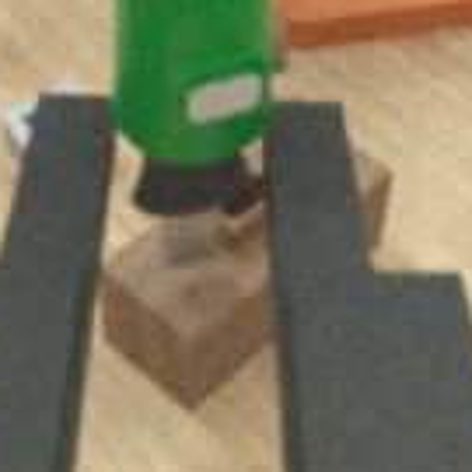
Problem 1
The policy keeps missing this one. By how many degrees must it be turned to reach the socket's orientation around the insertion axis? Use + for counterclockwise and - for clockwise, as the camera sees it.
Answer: 25°

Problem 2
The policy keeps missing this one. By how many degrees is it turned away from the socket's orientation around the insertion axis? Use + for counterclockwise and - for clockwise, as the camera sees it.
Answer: -25°

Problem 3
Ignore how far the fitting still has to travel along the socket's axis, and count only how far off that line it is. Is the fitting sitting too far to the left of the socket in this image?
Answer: Yes

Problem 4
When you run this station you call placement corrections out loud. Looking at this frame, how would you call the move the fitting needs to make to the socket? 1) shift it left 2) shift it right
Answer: 2

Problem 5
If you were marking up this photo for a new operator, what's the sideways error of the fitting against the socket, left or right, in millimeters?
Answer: Left, 9.5 mm

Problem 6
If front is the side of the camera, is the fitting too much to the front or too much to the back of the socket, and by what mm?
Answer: Too much to the front, 14.7 mm.

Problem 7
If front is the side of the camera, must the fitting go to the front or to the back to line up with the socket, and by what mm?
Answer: To the back, 14.7 mm.

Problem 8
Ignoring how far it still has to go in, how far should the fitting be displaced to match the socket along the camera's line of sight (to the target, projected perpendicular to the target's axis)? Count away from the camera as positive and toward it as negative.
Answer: +14.7 mm

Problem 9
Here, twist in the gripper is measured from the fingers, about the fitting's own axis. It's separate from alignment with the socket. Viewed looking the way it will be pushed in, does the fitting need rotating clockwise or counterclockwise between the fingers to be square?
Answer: clockwise

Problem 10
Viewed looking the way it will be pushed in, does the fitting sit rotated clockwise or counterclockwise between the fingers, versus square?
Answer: counterclockwise

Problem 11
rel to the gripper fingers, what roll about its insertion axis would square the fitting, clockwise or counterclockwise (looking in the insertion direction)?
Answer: clockwise
